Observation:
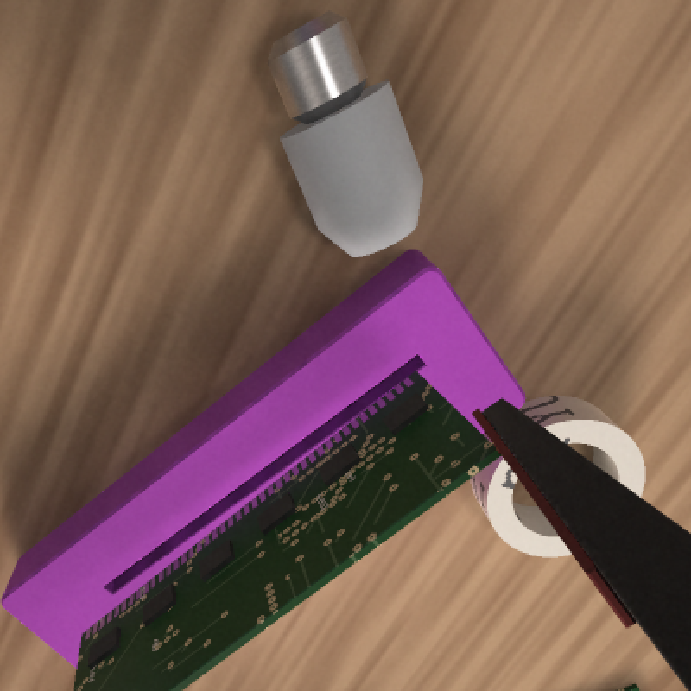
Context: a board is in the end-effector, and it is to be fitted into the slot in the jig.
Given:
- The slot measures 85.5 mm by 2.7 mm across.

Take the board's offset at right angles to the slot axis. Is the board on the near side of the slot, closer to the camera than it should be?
Yes
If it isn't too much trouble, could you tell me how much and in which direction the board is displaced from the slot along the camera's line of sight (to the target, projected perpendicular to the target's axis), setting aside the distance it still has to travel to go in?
1.7 mm toward the camera
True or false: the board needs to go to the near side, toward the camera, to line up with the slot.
False
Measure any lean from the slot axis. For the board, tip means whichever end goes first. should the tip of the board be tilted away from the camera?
no
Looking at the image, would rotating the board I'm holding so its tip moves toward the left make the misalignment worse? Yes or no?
Yes
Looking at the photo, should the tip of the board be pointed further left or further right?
It should be pointed further right.
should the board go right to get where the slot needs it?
yes
